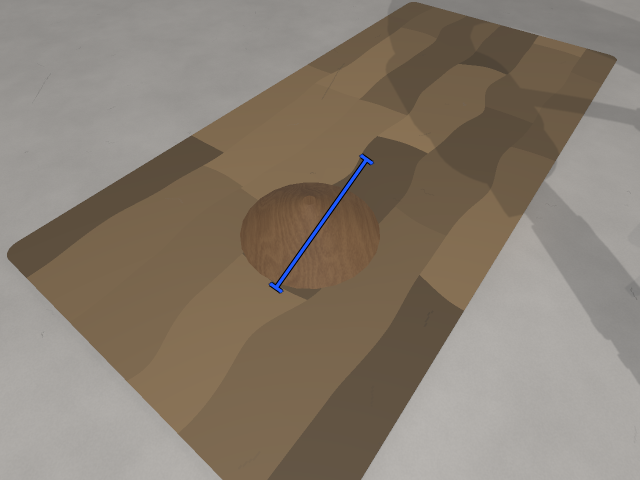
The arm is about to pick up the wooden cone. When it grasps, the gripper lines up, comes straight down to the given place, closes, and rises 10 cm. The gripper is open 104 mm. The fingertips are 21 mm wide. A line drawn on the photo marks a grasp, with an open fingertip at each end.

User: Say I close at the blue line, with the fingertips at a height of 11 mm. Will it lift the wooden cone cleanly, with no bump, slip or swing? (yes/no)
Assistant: no
